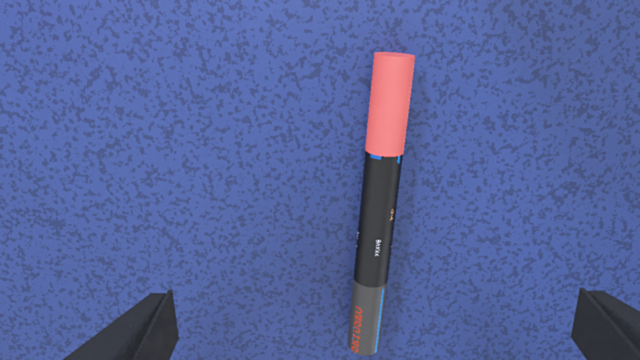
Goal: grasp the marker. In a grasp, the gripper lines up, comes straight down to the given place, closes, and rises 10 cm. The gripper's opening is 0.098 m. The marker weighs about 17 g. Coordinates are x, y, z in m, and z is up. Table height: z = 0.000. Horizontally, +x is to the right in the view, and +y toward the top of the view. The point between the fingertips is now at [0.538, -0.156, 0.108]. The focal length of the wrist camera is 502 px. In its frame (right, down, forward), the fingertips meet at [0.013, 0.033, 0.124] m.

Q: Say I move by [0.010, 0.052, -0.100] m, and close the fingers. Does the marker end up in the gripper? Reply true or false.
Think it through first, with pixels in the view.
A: Open fingertips: [260, 55] and [507, 51]
Their height above the table: 0.008 m
Way in: clear.
The fingers overlap it by 0.008 m from their tips.
Width at the pads: 0.015 m
Once gripped, the pads press on it head-on.
Weight: about 17 g
Center of mass: [377, 214], 0.068 m horizontally from the middle of where it's gripped
The pads can hold that.
Answer: true

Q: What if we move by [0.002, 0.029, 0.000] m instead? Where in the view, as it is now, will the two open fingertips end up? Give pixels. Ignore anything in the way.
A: [173, 205] and [607, 201]

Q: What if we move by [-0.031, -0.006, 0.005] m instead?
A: [47, 343] and [450, 342]

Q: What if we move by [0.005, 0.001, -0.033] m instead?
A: [222, 249] and [542, 247]
